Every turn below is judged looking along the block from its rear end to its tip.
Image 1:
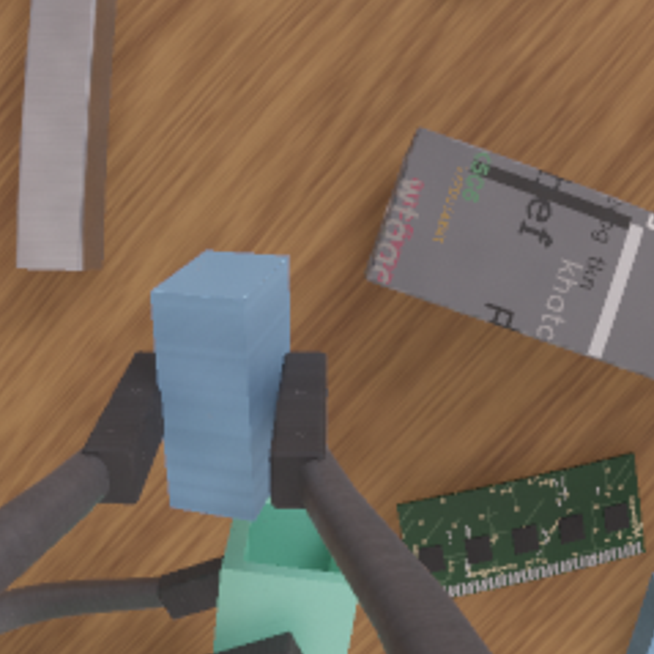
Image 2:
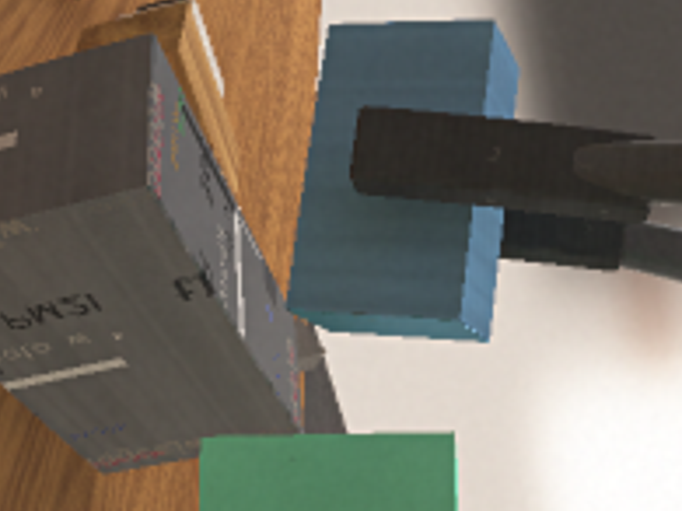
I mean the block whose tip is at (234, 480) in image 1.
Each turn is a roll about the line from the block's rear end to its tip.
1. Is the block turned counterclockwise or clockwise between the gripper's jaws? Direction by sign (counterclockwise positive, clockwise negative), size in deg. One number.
-14
